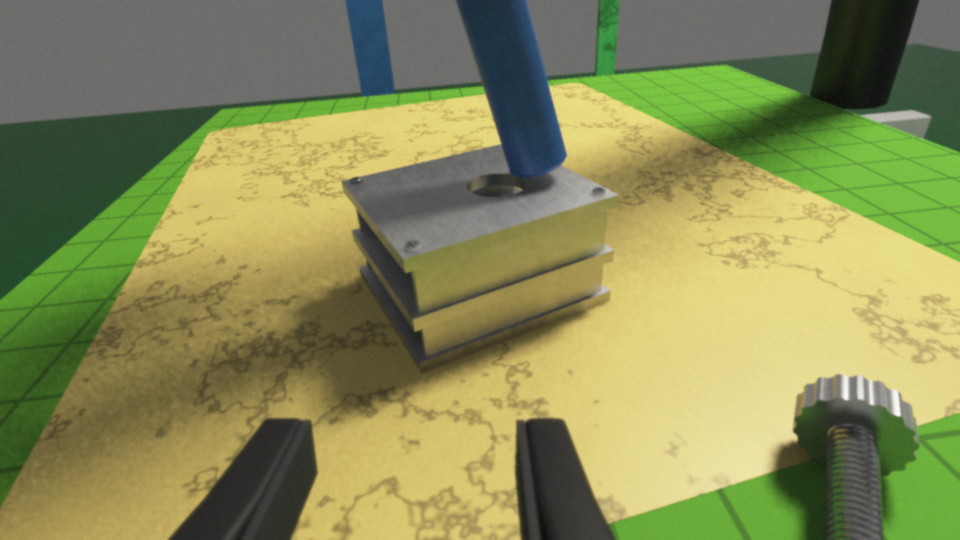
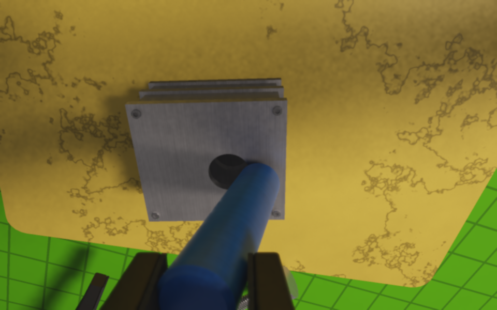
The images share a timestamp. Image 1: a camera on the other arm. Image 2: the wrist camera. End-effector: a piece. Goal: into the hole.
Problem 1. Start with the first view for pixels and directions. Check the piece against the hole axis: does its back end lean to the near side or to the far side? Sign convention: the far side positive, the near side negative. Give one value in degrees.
+5
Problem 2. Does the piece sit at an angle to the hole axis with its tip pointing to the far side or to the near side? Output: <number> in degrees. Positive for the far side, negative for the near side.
-5
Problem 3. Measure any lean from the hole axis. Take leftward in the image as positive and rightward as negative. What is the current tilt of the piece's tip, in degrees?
-15°
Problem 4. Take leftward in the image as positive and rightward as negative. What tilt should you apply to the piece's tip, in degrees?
15°
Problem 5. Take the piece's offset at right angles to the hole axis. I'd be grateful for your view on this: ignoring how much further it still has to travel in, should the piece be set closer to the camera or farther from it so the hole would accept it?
closer
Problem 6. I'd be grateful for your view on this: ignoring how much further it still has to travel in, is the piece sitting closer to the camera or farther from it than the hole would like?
farther
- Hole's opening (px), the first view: (496, 184)
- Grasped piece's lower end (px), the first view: (539, 167)
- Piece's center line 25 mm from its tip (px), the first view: (522, 110)
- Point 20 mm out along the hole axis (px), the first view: (494, 138)
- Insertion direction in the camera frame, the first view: [0.06, 0.85, 0.52]
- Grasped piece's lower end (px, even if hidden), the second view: (259, 182)
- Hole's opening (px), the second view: (228, 172)
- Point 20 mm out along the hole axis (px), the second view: (226, 190)
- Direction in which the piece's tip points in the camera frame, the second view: [0.21, -0.25, 0.95]
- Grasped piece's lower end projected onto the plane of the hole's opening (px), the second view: (259, 178)
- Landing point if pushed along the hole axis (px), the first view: (539, 178)
